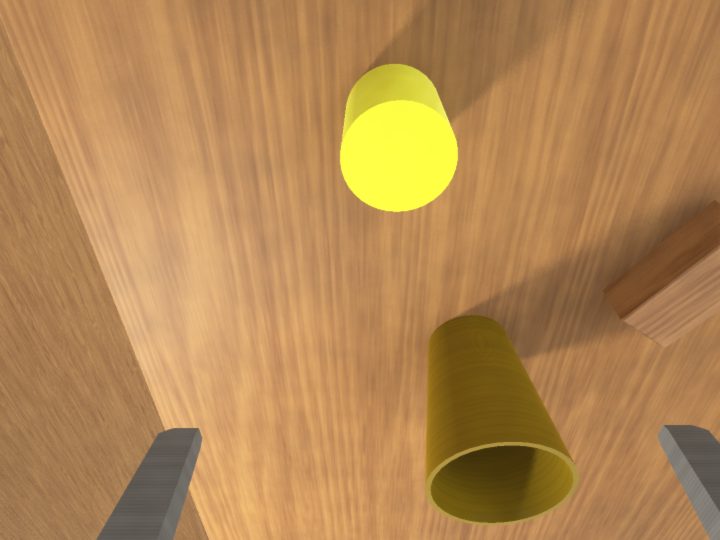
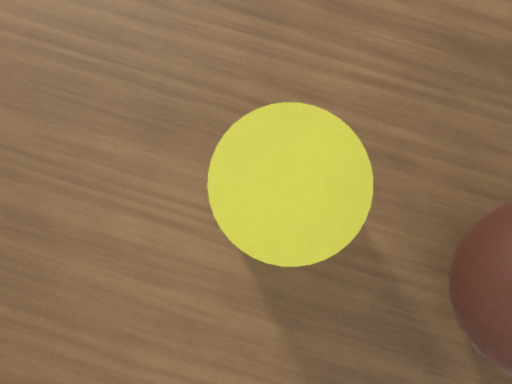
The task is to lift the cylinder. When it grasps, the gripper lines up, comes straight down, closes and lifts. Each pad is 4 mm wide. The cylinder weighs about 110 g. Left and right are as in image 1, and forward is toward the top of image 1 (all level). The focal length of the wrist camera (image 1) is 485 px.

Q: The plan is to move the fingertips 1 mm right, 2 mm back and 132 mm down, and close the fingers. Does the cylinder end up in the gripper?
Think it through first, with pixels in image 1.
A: Open fingertips: (290, 171) and (507, 166)
Their height above the table: 68 mm
Way in: clear.
Between the pads: nothing. They close 6 mm short of it.
Answer: No.
